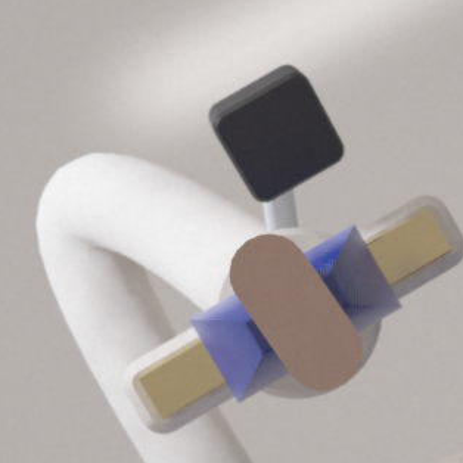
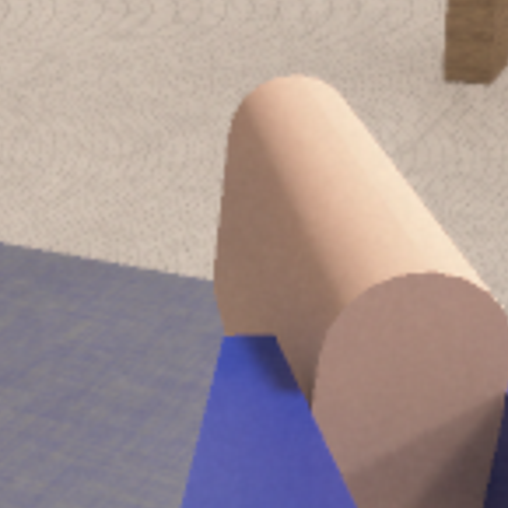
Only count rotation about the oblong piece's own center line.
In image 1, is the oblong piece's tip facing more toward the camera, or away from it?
Toward

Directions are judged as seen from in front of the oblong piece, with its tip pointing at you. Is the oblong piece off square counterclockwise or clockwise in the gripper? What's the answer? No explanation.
Counterclockwise

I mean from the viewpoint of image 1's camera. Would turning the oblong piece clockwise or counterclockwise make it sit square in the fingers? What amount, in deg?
Clockwise, 4.3°
